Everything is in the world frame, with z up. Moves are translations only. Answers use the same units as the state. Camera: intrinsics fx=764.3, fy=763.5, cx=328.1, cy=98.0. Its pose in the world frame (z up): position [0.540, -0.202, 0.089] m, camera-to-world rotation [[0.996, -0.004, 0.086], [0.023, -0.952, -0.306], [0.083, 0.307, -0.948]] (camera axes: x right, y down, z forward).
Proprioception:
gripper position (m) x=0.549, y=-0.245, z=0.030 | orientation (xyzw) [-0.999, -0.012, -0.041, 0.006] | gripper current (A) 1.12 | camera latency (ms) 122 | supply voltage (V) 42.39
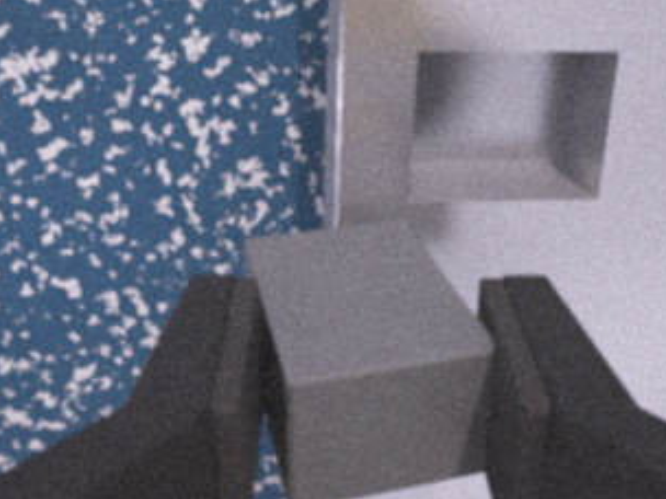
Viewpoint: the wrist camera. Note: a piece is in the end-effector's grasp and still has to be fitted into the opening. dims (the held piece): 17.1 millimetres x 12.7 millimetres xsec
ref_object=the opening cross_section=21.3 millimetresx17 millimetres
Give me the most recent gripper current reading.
1.12 A
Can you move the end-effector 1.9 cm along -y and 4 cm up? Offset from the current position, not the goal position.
x=0.000, y=-0.019, z=0.040
